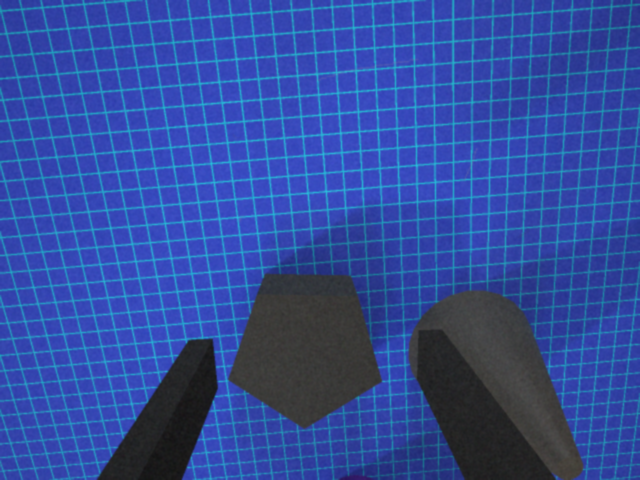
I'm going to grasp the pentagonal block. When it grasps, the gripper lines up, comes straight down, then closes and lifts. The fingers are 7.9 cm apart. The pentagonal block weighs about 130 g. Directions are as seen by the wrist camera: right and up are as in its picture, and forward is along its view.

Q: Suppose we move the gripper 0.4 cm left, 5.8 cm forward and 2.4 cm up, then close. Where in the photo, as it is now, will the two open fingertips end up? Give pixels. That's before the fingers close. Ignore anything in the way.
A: (239, 283) and (382, 277)

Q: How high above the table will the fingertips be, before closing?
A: 1.3 cm

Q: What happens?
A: It's held firmly, and lifts cleanly.

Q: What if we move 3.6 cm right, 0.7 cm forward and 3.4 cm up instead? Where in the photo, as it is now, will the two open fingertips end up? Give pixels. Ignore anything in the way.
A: (309, 274) and (499, 267)

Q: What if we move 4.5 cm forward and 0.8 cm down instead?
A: (241, 348) and (393, 342)

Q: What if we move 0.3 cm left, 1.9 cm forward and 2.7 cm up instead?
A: (221, 286) and (397, 279)

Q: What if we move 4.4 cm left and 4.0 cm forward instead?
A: (151, 334) and (308, 328)
